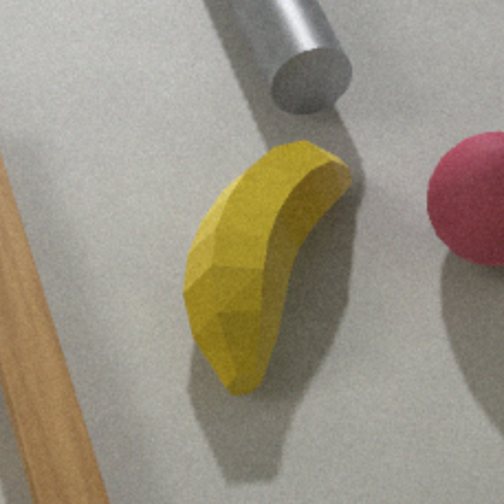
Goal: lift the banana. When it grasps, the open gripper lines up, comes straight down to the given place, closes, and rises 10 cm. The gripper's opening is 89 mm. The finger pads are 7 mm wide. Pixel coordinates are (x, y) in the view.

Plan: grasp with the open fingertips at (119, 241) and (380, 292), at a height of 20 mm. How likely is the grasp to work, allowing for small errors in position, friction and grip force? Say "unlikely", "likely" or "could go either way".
could go either way
